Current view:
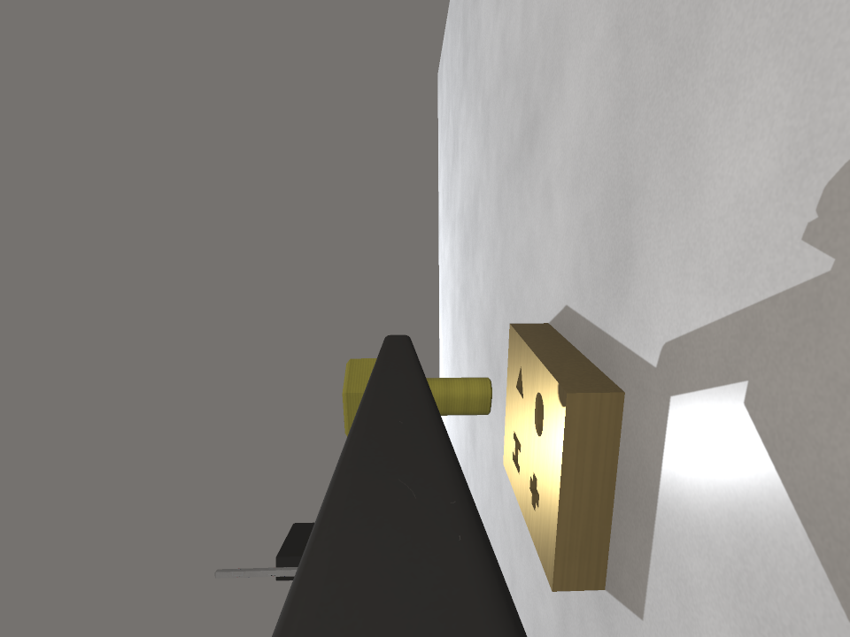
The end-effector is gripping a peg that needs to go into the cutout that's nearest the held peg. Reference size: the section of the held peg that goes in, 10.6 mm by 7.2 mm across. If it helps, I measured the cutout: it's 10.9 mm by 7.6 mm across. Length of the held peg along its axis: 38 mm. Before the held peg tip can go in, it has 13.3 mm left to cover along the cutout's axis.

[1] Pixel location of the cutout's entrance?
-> [539, 414]
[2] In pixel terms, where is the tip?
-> [489, 396]
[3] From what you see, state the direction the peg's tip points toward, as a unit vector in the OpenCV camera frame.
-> [1.00, -0.01, 0.05]
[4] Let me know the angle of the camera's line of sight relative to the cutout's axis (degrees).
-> 75
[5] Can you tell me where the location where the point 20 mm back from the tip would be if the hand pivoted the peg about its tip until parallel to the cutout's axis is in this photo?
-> [414, 397]
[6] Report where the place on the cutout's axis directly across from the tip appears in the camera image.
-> [489, 415]
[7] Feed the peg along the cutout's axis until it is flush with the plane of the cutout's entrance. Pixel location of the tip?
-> [539, 395]
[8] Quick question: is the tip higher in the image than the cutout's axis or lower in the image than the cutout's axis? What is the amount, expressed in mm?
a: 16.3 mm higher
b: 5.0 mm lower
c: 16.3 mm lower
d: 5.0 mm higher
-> d
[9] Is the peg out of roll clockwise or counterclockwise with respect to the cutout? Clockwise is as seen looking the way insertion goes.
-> Clockwise
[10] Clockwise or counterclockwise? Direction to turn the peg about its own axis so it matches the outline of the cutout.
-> Counterclockwise
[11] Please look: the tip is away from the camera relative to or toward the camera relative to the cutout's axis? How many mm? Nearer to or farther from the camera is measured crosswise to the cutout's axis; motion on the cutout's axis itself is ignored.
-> 1.1 mm toward
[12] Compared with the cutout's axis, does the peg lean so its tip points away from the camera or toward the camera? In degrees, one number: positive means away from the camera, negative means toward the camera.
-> 0
